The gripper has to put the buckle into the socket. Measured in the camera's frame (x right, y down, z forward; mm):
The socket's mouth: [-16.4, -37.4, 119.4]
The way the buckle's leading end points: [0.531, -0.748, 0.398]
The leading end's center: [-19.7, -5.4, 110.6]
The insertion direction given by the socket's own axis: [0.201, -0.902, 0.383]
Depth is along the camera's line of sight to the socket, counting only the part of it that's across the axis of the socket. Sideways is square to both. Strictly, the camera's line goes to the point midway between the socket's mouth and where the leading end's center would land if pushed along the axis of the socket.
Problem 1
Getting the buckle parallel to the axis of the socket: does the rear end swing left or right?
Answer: Right

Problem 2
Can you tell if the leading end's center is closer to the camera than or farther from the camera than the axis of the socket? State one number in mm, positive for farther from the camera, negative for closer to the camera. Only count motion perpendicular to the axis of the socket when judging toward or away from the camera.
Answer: 3.2

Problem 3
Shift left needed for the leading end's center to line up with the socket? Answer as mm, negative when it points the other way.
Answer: 4.5
